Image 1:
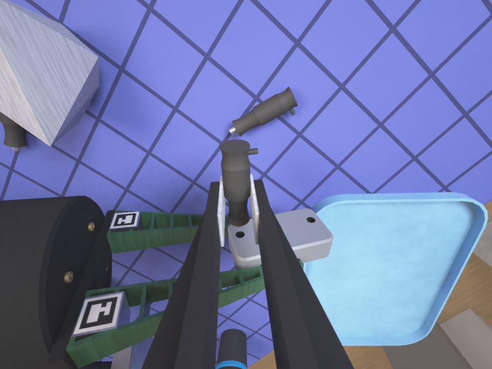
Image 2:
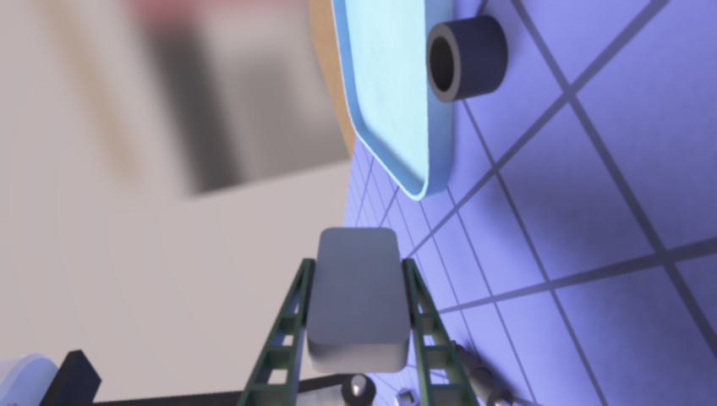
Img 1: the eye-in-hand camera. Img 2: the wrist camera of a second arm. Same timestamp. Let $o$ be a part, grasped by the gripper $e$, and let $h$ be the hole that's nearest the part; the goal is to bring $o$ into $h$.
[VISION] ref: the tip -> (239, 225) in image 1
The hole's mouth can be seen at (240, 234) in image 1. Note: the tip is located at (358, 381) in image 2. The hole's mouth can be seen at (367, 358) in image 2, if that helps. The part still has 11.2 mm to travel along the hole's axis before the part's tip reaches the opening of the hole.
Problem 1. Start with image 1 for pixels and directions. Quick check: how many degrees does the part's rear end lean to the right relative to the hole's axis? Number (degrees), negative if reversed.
0
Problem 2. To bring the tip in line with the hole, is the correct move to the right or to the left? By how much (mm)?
0 mm
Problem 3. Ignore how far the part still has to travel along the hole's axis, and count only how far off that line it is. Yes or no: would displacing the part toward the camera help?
No
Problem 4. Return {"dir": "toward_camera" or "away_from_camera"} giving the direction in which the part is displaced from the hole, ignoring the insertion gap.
{"dir": "toward_camera"}
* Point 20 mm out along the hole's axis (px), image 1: (239, 210)
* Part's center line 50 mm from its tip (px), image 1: (234, 148)
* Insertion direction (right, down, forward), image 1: [0.02, 0.84, 0.54]
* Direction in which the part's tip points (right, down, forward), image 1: [0.02, 0.84, 0.55]
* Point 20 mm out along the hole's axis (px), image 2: (366, 393)
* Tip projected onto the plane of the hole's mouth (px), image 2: (358, 361)
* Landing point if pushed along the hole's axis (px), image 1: (239, 238)
